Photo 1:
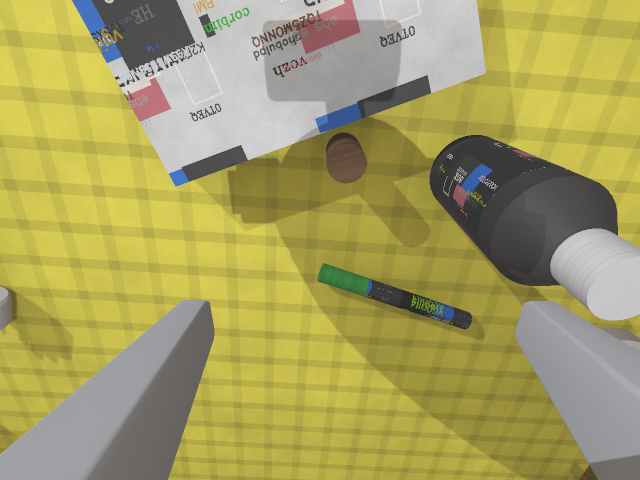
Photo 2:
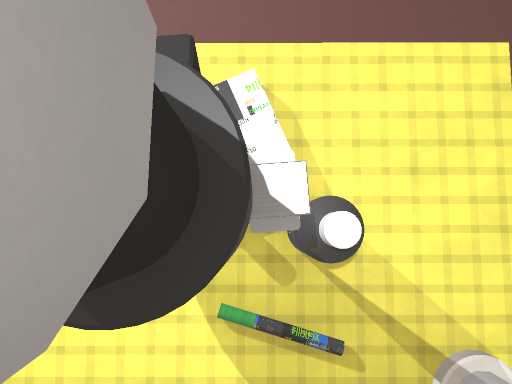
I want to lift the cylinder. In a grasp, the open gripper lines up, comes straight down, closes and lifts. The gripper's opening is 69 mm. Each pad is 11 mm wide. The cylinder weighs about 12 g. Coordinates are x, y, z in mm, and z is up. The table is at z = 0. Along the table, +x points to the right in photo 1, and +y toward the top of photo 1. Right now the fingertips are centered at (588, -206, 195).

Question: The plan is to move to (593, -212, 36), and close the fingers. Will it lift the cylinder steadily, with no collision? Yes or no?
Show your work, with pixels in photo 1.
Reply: Open fingertips: (290, 165) and (398, 166)
Their height above the table: 36 mm
Way in: clear.
The fingers overlap it by 4 mm from their tips.
Width at the pads: 24 mm
Once gripped, the pads press on it head-on.
Weight: about 12 g
Center of mass: (344, 156), 2 mm horizontally from the middle of where it's gripped
The pads can hold that.
Answer: Yes

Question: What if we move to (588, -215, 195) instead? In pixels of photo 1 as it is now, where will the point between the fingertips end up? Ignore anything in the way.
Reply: (363, 347)

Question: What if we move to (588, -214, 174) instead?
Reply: (355, 290)

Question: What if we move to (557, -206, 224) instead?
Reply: (180, 440)

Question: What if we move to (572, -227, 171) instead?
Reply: (301, 320)

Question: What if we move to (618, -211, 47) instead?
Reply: (386, 167)

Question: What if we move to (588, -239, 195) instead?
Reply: (357, 415)

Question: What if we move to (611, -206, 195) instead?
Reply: (466, 317)

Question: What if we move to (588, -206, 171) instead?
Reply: (356, 264)
